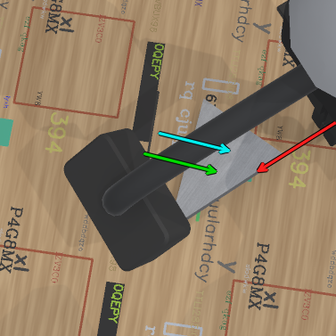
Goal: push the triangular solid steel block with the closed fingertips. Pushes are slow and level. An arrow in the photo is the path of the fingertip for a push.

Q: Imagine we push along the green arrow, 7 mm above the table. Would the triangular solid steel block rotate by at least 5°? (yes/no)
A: yes
